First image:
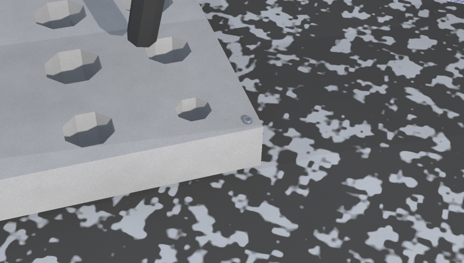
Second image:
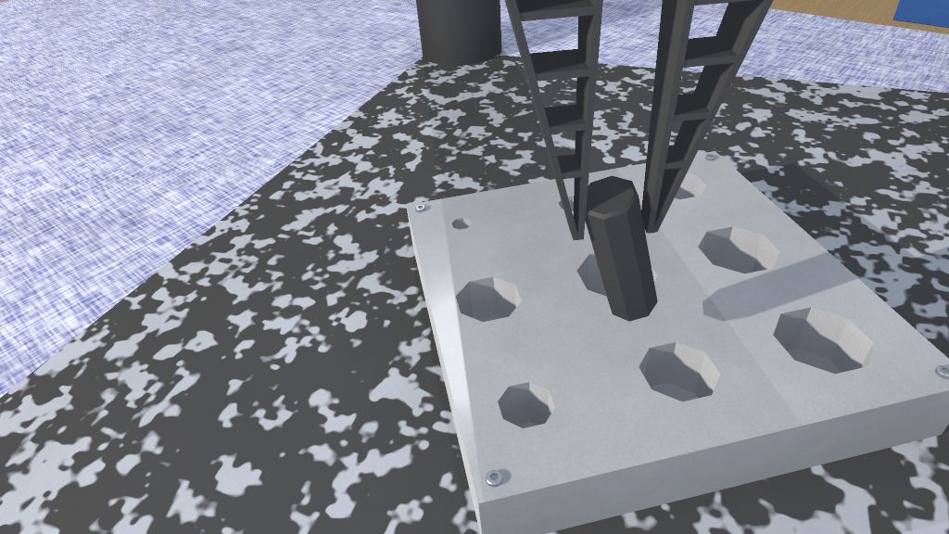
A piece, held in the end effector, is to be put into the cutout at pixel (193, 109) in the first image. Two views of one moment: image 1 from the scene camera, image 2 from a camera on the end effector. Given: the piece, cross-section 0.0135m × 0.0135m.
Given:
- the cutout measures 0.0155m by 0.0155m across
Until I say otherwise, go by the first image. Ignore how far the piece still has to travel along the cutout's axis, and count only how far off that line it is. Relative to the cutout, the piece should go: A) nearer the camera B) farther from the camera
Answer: A
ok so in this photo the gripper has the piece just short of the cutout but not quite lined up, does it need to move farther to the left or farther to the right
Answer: farther to the right
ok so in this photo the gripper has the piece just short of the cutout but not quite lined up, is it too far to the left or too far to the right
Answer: too far to the left
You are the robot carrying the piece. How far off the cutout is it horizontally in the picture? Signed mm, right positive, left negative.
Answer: -22.0 mm
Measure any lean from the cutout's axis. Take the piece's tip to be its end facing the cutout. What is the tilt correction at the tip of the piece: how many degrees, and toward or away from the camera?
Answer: 15° toward the camera
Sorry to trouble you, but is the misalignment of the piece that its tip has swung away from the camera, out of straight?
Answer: Yes
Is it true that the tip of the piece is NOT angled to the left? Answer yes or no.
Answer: no
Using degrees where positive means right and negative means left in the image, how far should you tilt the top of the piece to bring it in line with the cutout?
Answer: -10°
